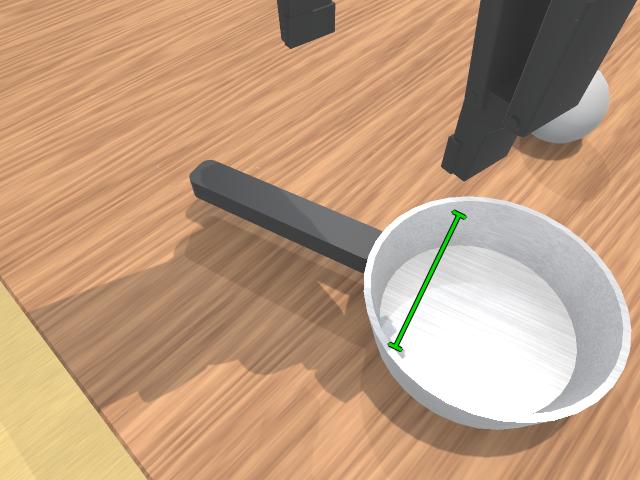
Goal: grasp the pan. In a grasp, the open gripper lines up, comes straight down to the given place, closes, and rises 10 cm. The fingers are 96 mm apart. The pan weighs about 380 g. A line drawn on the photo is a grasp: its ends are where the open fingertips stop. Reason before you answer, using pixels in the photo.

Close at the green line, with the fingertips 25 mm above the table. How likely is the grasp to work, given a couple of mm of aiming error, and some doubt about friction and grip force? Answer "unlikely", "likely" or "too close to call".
Open fingertips: [395, 346] and [459, 214]
Way in: a finger hits the pan at [463, 201].
Answer: unlikely
